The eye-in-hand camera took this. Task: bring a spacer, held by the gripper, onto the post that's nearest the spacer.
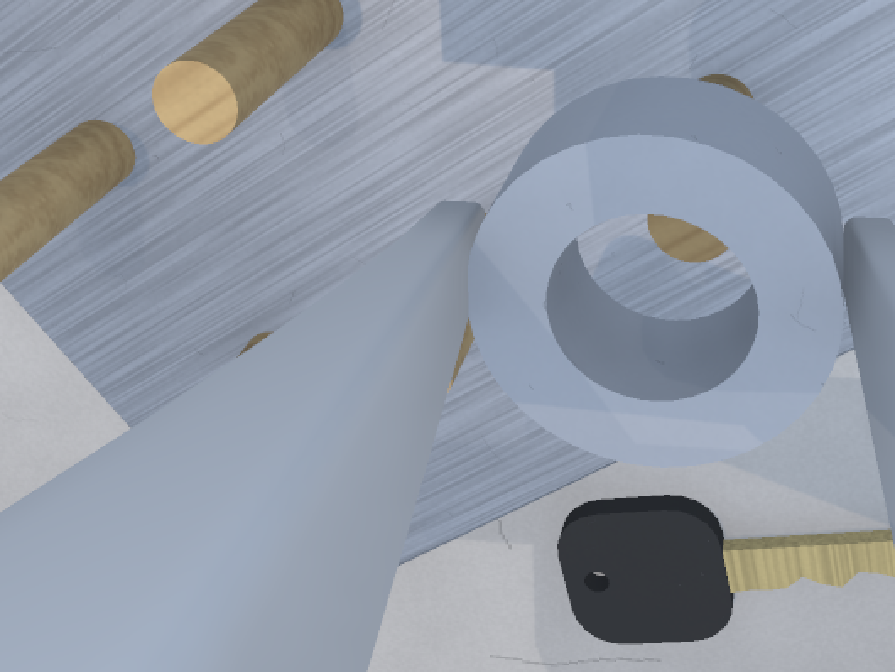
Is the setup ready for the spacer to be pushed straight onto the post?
Yes. It's lined up and straight, so slide it straight on.

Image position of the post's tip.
x=692, y=222

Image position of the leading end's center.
x=670, y=236

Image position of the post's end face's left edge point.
x=648, y=211

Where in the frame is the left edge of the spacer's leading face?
x=505, y=196

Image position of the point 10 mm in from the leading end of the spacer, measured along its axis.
x=658, y=282

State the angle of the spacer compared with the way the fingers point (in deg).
7.8

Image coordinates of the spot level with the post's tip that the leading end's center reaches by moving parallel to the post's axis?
x=676, y=213

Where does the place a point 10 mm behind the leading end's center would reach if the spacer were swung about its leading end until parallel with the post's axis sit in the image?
x=659, y=281
